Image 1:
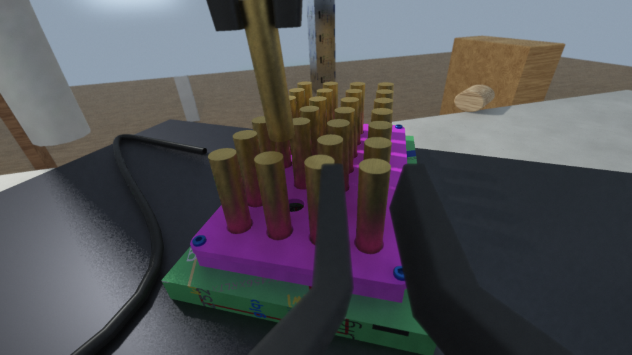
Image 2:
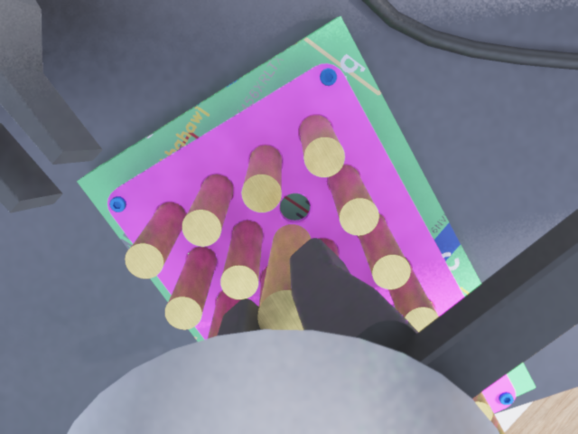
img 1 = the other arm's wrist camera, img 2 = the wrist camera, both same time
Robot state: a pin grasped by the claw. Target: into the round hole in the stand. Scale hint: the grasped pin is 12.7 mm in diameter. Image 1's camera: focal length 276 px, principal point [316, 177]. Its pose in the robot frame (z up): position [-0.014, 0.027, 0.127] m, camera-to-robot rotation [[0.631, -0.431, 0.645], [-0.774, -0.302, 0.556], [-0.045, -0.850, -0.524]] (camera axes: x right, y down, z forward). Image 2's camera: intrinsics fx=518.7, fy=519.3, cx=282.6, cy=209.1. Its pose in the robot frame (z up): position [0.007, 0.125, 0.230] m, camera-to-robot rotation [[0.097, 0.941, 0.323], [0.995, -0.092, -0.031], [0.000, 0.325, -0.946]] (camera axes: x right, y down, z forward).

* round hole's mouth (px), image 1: [293, 204]
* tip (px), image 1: [282, 135]
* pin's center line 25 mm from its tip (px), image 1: [272, 84]
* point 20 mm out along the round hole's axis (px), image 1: [290, 175]
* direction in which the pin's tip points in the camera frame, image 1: [0.09, 0.79, 0.61]
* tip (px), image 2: [292, 243]
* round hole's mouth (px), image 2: [295, 208]
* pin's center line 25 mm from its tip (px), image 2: [290, 268]
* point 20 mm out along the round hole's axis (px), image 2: [296, 226]
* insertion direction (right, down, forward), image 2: [0.00, -0.32, 0.95]
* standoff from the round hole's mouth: 4.56 cm
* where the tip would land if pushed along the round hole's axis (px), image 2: [290, 199]
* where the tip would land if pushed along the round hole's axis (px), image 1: [290, 208]
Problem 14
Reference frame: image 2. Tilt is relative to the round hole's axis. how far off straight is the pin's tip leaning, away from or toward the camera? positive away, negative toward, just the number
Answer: +6°
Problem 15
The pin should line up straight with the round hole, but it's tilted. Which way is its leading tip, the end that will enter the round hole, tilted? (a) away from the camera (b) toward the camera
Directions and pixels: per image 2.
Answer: a
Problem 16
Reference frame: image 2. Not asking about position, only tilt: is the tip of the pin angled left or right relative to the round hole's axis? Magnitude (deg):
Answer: 2° right
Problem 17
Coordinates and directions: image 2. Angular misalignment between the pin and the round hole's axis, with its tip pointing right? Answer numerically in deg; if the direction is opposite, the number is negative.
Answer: 2
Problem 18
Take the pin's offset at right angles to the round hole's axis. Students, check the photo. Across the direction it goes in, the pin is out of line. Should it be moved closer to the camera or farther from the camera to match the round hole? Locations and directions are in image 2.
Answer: Farther
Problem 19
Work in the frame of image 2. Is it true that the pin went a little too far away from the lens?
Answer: No
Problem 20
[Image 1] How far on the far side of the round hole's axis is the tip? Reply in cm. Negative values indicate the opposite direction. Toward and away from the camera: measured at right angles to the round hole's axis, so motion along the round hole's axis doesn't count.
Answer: -0.39
